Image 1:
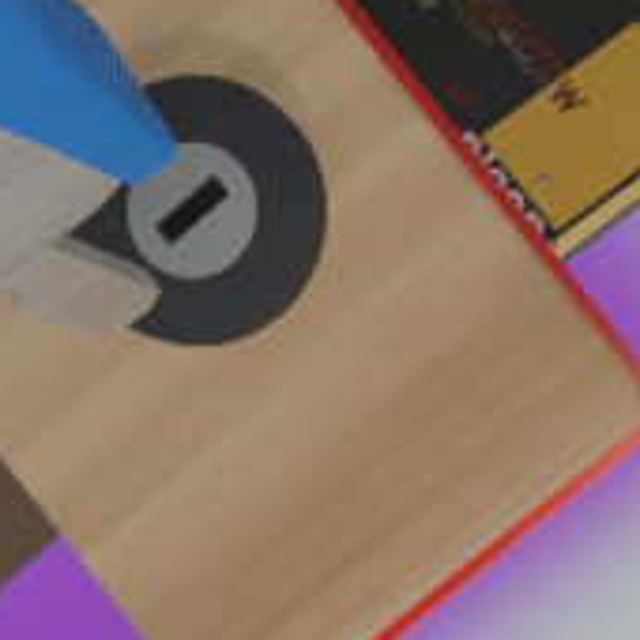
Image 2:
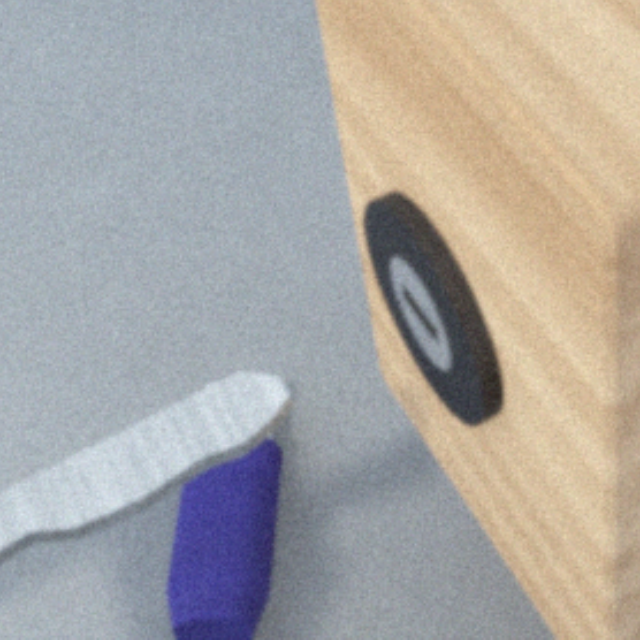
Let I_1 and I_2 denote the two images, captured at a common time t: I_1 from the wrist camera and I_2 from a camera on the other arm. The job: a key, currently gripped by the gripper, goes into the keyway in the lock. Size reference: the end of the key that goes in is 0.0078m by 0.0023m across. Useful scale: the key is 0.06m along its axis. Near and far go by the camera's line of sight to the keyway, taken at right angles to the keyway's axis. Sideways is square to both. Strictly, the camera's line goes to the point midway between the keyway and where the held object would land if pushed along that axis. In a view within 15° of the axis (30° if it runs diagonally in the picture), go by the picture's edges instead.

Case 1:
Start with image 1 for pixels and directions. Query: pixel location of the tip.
[131, 308]

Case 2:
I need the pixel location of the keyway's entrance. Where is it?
[191, 210]

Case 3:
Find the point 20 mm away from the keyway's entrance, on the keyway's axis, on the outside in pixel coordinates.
[133, 179]

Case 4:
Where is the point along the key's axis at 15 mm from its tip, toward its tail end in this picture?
[75, 288]

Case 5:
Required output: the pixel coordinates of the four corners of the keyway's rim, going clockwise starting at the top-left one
[154, 226], [213, 173], [230, 194], [170, 246]

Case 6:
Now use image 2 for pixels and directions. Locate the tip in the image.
[286, 391]

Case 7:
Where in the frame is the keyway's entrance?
[420, 313]

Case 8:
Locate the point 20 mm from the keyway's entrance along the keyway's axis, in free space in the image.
[256, 394]

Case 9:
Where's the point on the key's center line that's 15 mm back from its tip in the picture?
[144, 465]

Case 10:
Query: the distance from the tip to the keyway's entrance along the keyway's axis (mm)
19

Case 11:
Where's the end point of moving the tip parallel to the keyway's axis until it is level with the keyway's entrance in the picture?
[449, 310]

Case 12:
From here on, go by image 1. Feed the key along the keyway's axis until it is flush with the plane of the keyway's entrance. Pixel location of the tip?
[185, 324]

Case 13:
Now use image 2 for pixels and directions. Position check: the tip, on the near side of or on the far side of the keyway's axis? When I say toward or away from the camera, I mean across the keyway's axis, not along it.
near side

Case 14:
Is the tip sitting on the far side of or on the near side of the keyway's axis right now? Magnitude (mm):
12 mm to the near side

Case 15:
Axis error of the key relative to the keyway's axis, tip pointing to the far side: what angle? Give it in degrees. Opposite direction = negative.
-1

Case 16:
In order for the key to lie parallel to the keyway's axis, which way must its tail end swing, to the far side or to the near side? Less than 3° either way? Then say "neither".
neither

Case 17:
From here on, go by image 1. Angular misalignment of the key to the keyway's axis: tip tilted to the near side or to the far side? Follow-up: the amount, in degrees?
1° to the near side
